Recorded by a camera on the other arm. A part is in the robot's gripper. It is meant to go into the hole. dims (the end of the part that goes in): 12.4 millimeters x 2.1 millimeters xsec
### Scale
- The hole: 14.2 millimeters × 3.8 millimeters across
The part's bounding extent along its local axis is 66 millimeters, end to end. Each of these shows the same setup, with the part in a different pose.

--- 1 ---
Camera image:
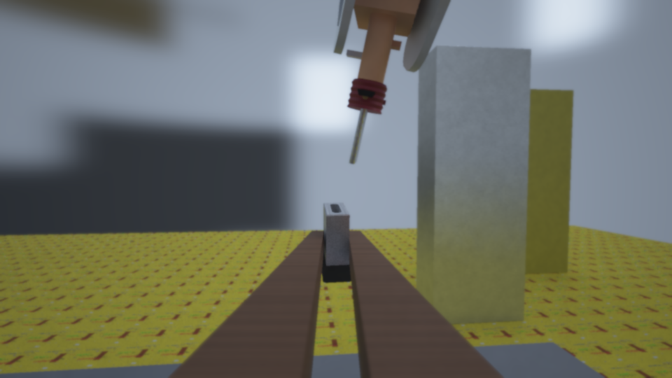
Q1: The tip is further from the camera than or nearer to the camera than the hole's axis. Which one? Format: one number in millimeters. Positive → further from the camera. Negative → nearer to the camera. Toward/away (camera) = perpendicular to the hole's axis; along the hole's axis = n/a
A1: -6
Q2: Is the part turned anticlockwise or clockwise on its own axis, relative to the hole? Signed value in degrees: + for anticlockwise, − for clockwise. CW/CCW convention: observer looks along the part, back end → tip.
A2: -14
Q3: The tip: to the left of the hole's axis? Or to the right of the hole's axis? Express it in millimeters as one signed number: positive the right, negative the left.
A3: 7
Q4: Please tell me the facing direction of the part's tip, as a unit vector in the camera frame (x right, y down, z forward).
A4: [-0.20, 0.96, 0.20]
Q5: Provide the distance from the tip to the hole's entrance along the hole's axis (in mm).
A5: 20

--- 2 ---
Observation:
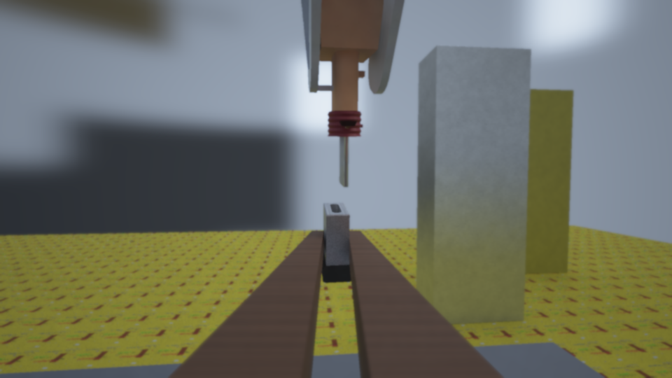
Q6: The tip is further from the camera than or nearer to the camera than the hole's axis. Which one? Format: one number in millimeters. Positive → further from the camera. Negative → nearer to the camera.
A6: 2
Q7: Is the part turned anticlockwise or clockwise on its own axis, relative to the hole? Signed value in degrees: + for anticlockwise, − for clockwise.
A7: 3
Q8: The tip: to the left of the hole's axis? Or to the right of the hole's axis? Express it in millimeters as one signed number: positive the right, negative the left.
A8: 3
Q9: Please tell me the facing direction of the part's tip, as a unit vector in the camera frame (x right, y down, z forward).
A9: [0.00, 0.98, 0.19]
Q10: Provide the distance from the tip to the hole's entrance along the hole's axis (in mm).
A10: 10

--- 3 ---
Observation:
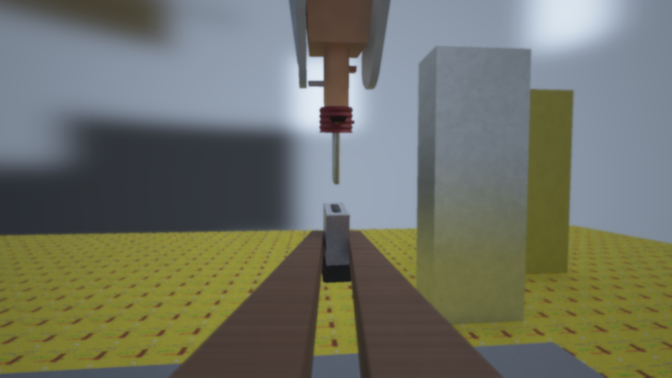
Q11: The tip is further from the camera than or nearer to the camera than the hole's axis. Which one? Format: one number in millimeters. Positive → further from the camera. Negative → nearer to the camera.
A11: 0
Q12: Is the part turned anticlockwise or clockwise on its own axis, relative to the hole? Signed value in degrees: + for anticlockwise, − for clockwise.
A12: 0
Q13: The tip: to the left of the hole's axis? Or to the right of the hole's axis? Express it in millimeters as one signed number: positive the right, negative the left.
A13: 0
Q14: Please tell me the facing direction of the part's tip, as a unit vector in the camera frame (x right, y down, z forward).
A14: [0.00, 0.98, 0.19]
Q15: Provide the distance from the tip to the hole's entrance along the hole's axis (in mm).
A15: 11

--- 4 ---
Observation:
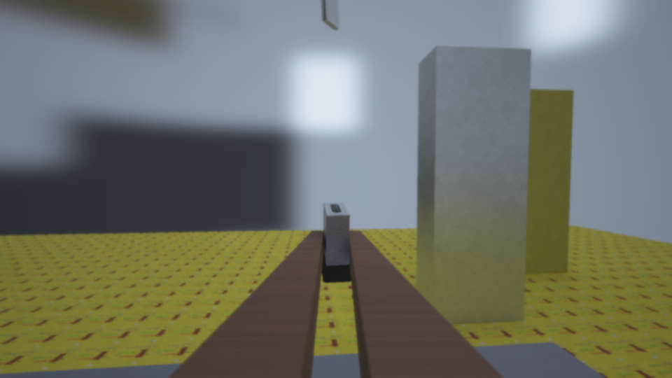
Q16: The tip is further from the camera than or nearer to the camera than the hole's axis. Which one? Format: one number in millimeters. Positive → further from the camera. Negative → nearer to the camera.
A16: -7
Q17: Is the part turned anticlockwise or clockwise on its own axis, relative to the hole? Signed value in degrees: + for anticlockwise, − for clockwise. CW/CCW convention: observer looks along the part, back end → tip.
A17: -26
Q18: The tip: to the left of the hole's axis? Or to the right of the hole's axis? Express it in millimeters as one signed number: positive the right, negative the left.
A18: -2
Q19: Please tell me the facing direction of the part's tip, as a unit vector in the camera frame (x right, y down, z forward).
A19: [0.04, 0.98, 0.19]
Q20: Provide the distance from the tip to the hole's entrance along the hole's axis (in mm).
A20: 67

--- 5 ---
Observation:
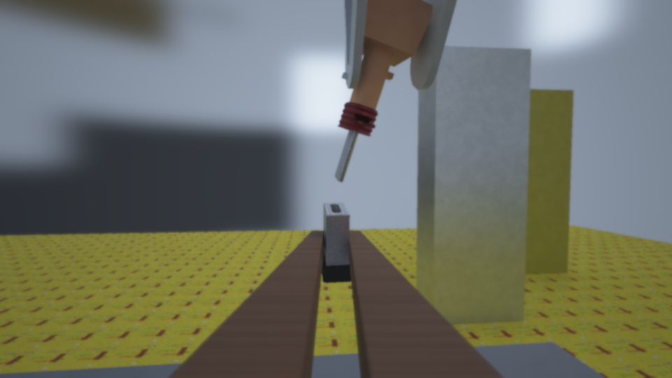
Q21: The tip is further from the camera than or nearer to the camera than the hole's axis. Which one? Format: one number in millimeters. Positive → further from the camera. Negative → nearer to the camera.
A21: -2
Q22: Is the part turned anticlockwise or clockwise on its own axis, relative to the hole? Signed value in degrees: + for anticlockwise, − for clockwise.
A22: 2
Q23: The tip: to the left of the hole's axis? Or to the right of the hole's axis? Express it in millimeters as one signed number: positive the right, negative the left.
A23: 1
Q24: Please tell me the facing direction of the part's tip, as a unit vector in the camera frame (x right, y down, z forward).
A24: [-0.30, 0.94, 0.17]
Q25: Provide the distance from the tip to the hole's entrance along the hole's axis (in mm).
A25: 12

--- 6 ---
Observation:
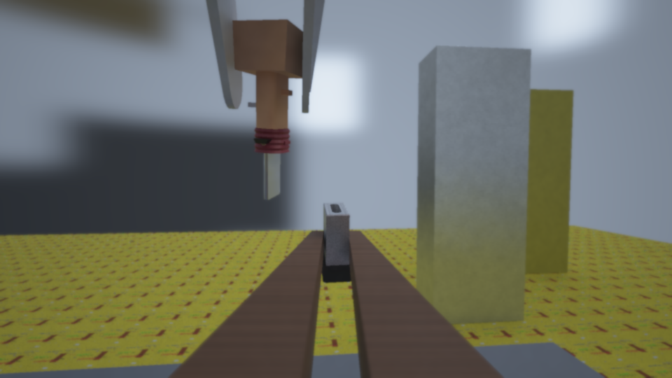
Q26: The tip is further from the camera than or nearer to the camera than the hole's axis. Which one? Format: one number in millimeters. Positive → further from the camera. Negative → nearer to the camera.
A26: 10
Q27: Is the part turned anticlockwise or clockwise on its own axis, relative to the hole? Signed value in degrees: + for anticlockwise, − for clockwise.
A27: -20
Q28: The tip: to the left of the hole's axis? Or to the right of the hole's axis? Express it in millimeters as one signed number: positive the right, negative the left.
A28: -27
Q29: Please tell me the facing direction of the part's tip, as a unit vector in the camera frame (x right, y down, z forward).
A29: [-0.06, 0.97, 0.24]
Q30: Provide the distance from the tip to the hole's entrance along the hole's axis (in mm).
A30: 3

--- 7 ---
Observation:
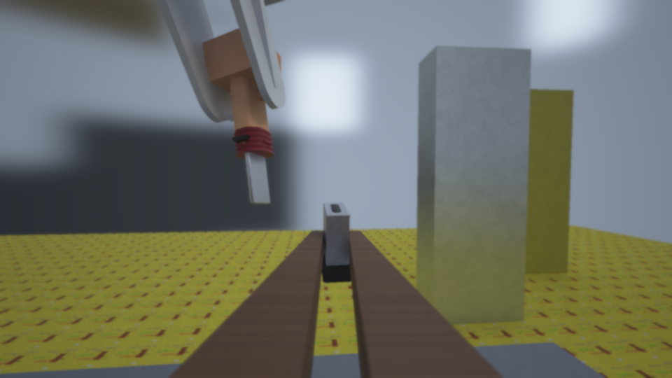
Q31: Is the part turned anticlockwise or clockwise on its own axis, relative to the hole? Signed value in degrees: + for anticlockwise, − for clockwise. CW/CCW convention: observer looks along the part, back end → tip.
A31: -23
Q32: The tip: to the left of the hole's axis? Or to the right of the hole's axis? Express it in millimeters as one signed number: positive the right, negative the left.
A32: -30
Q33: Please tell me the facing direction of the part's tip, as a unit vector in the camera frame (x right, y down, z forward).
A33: [0.14, 0.98, -0.12]
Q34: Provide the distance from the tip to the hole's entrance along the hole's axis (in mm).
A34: 3

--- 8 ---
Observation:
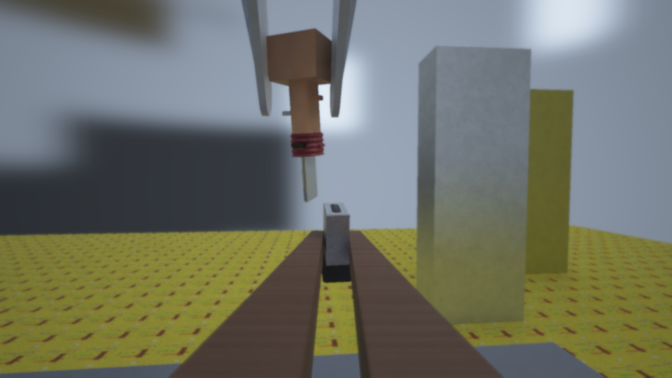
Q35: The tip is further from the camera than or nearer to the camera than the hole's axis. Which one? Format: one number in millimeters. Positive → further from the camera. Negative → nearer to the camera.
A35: 12
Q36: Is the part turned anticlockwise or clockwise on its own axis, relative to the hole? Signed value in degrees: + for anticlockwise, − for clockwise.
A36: -24
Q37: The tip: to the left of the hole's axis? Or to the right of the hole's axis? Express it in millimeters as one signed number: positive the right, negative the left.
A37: -11
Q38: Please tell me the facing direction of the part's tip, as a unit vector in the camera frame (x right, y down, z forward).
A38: [0.04, 0.98, 0.20]
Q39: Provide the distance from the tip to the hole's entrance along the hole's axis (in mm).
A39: 1
